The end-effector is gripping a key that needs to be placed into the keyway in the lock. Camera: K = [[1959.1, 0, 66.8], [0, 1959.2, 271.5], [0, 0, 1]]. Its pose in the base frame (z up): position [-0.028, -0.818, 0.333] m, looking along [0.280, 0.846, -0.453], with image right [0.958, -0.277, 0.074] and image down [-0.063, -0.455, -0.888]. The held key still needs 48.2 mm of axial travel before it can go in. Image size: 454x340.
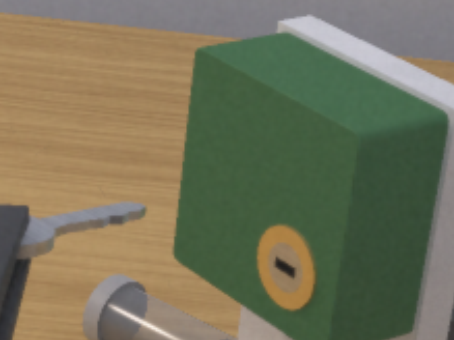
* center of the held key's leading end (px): (143, 209)
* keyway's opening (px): (285, 267)
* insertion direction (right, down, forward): [0.82, -0.20, 0.53]
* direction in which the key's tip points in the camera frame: [0.83, -0.18, 0.53]
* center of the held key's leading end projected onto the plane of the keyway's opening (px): (294, 174)
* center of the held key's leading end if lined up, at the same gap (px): (136, 306)
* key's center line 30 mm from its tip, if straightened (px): (40, 233)

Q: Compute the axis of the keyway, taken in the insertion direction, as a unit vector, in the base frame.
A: [0.95, 0.31, 0.00]

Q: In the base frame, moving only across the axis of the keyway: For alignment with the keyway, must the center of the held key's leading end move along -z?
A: yes

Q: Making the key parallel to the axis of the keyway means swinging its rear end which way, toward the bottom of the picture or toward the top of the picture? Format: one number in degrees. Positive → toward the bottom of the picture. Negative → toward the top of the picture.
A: 1.4

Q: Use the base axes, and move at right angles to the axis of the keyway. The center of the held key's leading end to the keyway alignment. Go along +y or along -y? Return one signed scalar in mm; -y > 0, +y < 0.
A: 1

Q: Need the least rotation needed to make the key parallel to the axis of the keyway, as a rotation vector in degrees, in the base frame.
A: [0, -1, 1]

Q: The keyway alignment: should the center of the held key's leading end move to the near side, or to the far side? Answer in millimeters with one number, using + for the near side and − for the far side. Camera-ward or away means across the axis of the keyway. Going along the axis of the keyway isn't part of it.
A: -13

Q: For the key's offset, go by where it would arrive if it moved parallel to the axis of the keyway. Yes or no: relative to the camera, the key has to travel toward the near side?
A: No

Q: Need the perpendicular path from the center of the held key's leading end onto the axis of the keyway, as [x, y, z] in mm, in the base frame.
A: [0.4, -1.3, -26.1]

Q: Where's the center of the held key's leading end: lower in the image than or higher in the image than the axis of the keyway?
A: higher

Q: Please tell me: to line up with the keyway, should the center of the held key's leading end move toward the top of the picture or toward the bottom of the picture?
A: down
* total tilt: 1.4°
